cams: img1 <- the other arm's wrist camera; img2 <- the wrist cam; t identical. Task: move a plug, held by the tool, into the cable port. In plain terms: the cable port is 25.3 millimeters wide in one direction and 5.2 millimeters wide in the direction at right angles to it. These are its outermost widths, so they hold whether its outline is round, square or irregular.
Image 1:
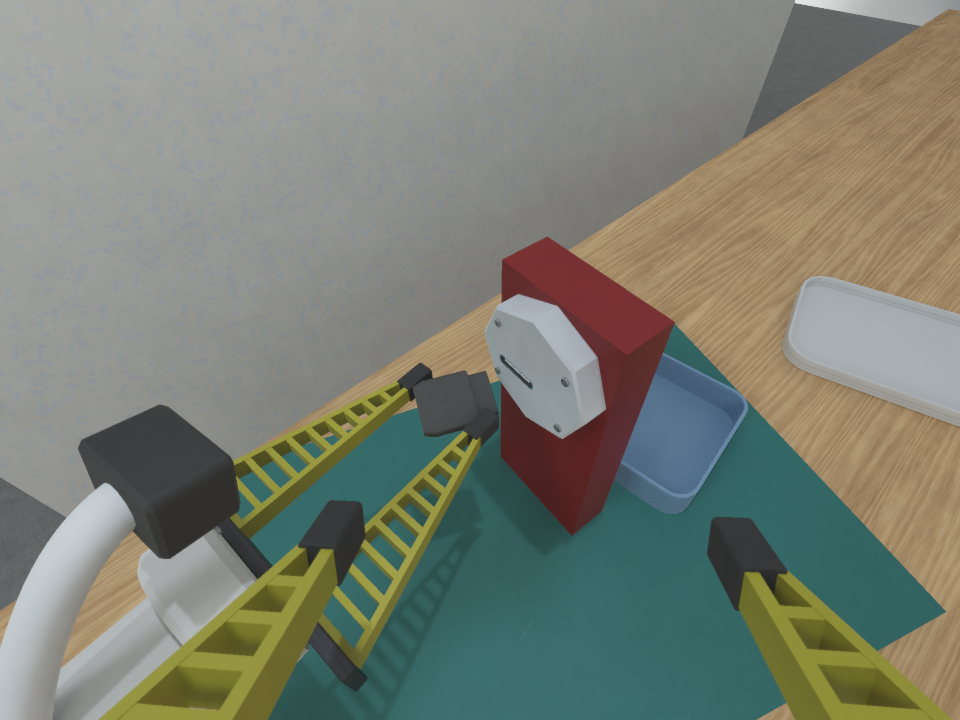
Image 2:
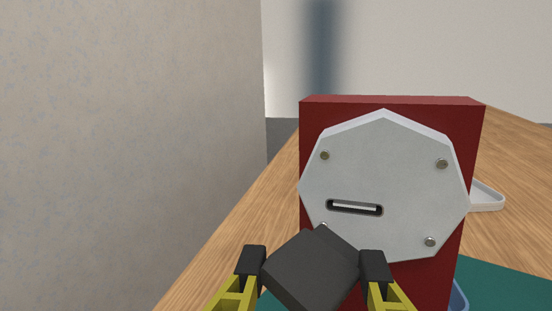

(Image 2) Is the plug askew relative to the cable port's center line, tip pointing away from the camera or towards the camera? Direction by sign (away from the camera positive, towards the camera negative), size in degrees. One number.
-5

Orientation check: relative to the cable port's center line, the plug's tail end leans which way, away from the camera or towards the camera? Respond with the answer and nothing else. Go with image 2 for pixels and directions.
away

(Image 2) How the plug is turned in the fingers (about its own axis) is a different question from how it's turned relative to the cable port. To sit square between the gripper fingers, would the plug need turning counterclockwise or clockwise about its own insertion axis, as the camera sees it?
Counterclockwise

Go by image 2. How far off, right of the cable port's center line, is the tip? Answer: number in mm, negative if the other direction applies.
-2.1

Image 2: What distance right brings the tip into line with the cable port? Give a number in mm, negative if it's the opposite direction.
2.1

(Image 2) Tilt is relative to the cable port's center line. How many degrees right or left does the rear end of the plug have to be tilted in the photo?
21° right.

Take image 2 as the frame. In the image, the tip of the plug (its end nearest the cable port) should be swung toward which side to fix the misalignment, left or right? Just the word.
left

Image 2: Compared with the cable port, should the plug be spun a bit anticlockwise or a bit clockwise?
anticlockwise

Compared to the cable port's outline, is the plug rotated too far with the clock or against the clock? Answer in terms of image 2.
with

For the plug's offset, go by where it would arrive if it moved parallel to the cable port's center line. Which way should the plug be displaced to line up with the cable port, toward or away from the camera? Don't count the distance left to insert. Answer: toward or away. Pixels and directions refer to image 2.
toward

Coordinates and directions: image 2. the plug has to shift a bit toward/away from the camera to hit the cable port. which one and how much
toward, 11.4 mm
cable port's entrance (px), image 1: (515,371)
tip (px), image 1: (492,392)
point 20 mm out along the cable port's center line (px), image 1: (485,390)
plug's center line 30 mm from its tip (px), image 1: (436,406)
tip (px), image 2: (341,242)
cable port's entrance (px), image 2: (353,207)
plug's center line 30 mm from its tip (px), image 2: (302,281)
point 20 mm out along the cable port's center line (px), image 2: (349,230)
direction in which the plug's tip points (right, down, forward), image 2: [0.64, -0.28, 0.72]
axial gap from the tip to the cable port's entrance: 12.9 mm
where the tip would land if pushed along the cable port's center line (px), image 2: (345,227)
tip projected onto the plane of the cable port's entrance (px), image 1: (511,380)

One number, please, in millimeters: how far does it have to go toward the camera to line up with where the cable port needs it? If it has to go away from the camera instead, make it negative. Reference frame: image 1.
+11.2 mm

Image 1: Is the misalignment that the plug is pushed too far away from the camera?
Yes
